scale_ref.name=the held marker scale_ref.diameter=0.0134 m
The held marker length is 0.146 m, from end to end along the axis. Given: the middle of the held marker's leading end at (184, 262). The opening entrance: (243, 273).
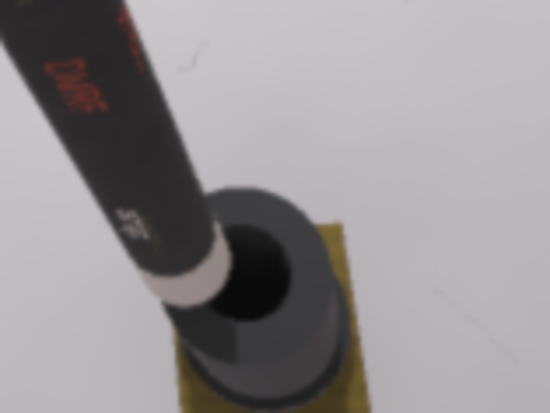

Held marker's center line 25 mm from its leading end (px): (155, 203)
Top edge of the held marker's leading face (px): (182, 224)
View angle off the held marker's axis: 19°
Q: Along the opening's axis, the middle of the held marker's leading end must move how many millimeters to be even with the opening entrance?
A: Can't tell exactly when looking along the axis: probably 3 to 26 mm. A side view would help.
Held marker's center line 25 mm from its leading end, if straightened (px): (162, 223)
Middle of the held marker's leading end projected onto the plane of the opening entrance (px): (190, 271)
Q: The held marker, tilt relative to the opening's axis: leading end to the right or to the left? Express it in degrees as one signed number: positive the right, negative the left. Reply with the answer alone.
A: 2
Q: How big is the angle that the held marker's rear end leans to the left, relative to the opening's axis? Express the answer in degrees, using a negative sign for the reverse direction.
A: 2
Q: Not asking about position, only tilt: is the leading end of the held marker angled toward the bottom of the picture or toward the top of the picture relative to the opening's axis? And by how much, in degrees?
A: 6° down
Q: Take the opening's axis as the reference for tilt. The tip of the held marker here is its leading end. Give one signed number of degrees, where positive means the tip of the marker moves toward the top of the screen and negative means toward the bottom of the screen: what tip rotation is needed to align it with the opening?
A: 6
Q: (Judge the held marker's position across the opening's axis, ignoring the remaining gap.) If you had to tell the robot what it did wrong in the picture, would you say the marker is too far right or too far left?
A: I'd say it's too far left.
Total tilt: 7°
